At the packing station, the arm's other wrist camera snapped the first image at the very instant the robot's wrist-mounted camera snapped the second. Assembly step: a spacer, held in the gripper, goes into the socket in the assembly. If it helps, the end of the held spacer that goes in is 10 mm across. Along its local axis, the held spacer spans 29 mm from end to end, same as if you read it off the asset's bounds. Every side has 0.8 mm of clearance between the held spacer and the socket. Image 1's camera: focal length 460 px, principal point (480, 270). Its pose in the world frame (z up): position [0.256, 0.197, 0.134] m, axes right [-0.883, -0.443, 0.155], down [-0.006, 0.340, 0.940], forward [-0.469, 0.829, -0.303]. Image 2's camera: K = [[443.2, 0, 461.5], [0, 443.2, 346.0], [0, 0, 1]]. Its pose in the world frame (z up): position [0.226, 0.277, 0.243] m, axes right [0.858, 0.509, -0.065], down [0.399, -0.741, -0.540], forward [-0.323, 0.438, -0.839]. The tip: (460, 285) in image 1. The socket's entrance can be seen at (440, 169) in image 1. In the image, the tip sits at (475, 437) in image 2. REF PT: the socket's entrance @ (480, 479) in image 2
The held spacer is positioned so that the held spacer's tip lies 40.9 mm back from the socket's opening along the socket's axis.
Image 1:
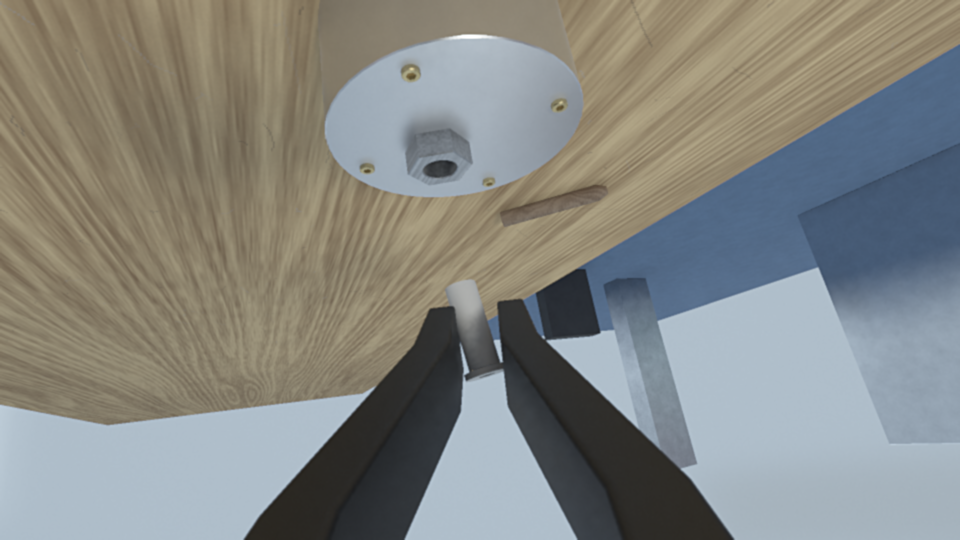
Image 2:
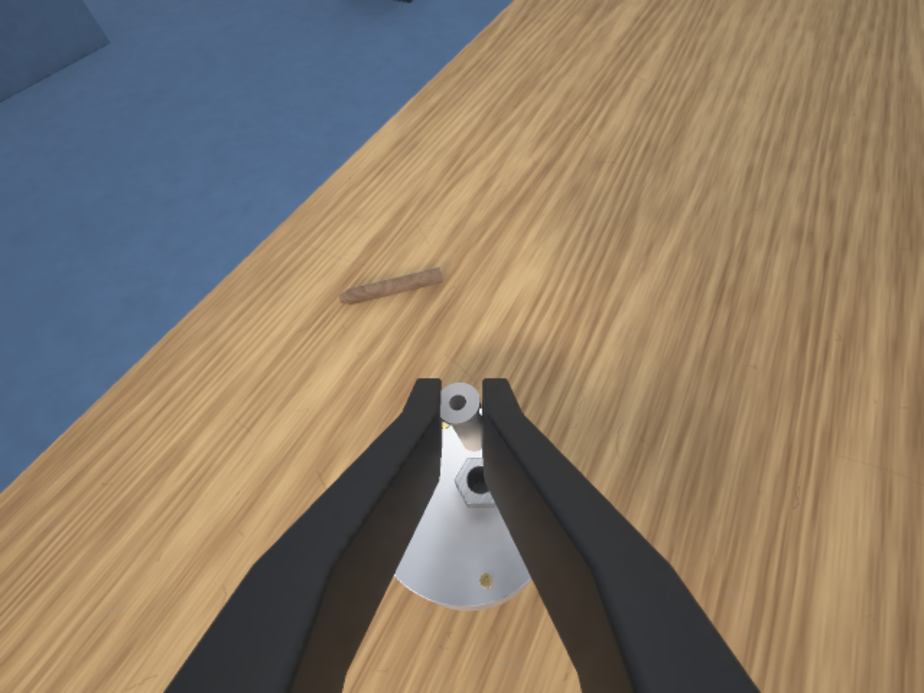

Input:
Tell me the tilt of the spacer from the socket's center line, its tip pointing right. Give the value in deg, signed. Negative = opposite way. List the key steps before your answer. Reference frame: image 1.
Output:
Tip at (460, 285)
20 mm back along its center line: (478, 345)
If it were straight, that would be at (469, 347)
The difference has a component of 9.2 px right
At about 3.25 px/mm, that's 9.2 / 3.25 = 2.8 mm
Its back end leans asin(2.8 / 20) = 8° that way, so its tip points left
So: -8
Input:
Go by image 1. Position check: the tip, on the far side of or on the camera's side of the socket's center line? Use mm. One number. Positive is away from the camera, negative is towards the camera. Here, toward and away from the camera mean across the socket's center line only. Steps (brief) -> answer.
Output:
Image 1: tip at (460, 285), socket at (440, 169)
Image 2: tip at (475, 437), socket at (480, 479)
Let g be the gap along the axis, d the offset away from image 1's camera, and s the offset to the right in image 1
s ≈ 0.8 mm
In image 1 it looks 36.8 mm out along the axis: 0.86 g + 0.51 d = 36.8
In image 2 it looks 14.3 mm out along the axis: 0.28 g + 0.95 d + 0.15 s = 14.3
Solving: g = 41.1 mm, d = 2.8 mm
So: 2.8
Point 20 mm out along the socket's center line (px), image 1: (448, 223)
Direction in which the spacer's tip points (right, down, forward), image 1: [-0.29, -0.91, 0.30]
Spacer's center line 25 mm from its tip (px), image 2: (460, 408)
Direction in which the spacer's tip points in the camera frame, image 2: [0.21, 0.53, 0.82]
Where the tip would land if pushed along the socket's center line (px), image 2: (479, 472)
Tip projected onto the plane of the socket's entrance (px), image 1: (443, 173)
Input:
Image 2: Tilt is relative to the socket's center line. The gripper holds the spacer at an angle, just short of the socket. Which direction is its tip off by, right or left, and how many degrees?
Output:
Right, 8 degrees
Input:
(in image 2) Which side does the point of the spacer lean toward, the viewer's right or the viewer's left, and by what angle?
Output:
The viewer's right, 8°
